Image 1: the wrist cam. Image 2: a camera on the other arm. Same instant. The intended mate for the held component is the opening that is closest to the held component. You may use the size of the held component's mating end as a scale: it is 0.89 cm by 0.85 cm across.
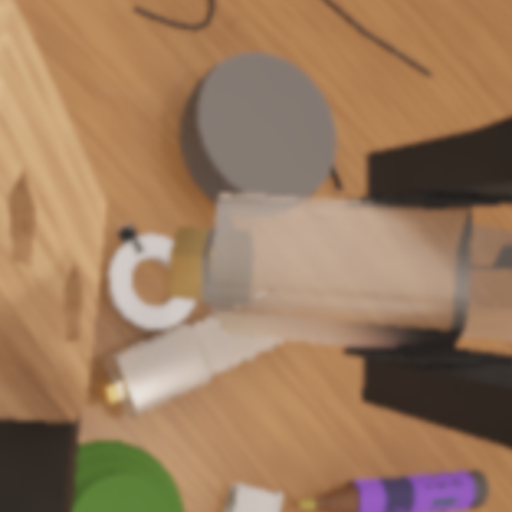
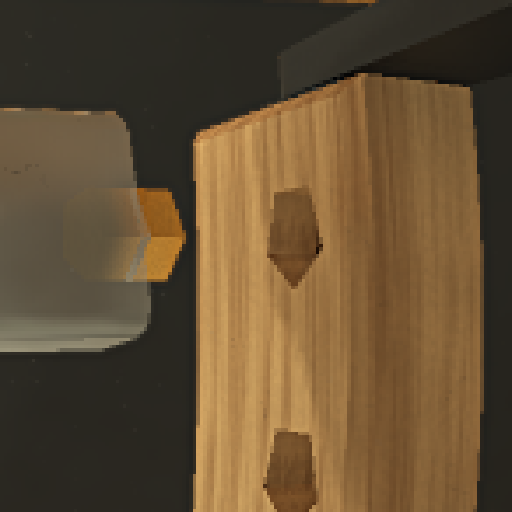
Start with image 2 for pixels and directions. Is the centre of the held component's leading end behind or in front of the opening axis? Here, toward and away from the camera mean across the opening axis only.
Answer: behind

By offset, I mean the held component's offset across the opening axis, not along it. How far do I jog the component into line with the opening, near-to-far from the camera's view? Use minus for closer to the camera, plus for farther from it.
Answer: -5.4 mm

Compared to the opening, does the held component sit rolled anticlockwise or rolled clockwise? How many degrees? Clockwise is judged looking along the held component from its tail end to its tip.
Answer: 10° anticlockwise

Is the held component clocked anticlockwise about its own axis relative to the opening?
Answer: yes
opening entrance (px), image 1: (73, 305)
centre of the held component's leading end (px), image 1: (174, 264)
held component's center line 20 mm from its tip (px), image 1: (335, 276)
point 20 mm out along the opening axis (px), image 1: (233, 306)
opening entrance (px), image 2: (292, 234)
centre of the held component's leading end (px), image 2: (162, 234)
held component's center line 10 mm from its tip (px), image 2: (74, 233)
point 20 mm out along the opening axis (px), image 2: (116, 228)
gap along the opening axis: 12.4 mm
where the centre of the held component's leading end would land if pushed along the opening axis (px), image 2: (265, 237)
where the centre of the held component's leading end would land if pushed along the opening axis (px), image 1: (78, 265)

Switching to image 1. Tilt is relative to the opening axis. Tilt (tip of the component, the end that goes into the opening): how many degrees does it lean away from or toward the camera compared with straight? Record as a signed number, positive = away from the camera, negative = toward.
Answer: 3°

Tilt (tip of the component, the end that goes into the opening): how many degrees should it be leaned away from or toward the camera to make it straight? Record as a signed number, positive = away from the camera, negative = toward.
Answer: -3°
